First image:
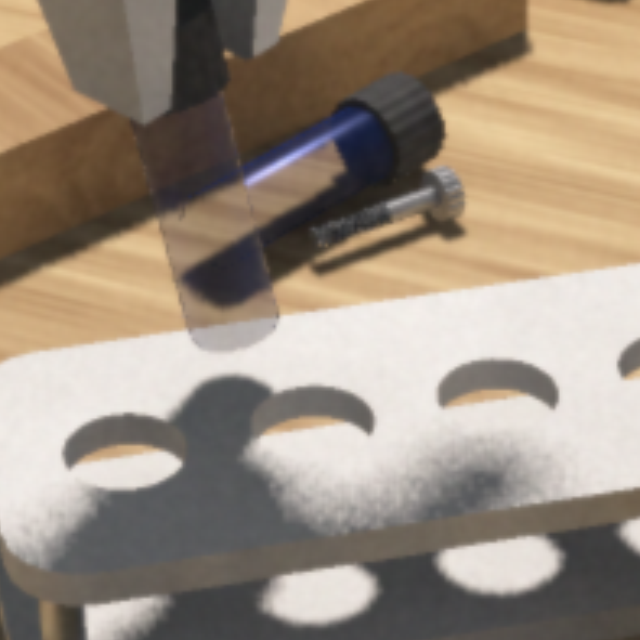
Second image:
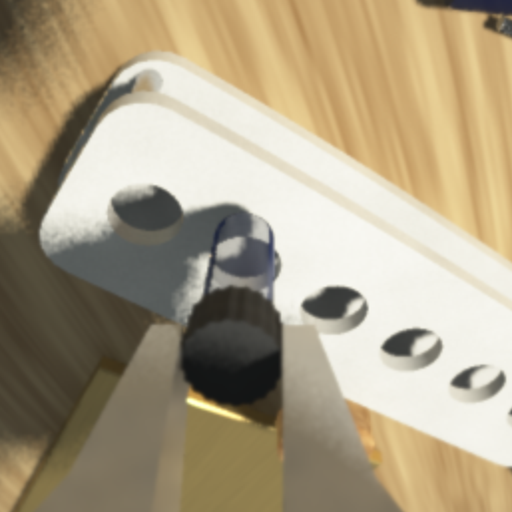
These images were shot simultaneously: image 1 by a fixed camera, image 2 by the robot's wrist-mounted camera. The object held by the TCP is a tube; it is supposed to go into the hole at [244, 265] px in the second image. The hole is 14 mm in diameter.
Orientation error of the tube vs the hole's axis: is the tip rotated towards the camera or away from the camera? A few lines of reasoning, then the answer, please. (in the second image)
If it were straight, the tube would be seen about 38° from end-on
It's seen about 24° from end-on
Its rear end leans 38 - 24 = 14° towards the camera, so its tip points away from the camera
Answer: Away
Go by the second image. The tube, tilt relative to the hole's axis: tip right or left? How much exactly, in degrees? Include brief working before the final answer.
Tip at x=244, y=238
30 mm back along its center line: x=235, y=328
If it were straight, that would be at x=242, y=370
The difference has a component of 7.6 px left
At about 7.24 px/mm, that's 7.6 / 7.24 = 1.0 mm
Its rear end leans asin(1.0 / 30) = 2° that way, so its tip points right
Answer: Right, 2 degrees
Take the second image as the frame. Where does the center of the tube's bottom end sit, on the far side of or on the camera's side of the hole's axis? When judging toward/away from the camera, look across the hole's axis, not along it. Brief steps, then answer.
The second image: tip at x=244, y=238, hole at x=244, y=265
The first image: tip at x=236, y=332, hole at x=313, y=422
Let g be the gap along the axis, d the offset away from the second image's camera, and s the offset to the right in the second image
s ≈ -0.1 mm
In the second image it looks -4.7 mm out along the axis: 0.65 g + 0.76 d = -4.7
In the first image it looks 10.4 mm out along the axis: 0.8 g - 0.43 d + 0.42 s = 10.4
Solving: g = 6.7 mm, d = -11.9 mm
Answer: Camera's side
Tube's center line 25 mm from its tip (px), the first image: x=182, y=131
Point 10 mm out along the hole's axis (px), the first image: x=311, y=349
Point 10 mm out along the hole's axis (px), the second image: x=244, y=301
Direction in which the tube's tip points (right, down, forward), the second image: [0.00, -0.50, 0.87]
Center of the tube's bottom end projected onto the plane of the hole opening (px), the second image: x=244, y=215
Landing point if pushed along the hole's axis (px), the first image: x=238, y=380
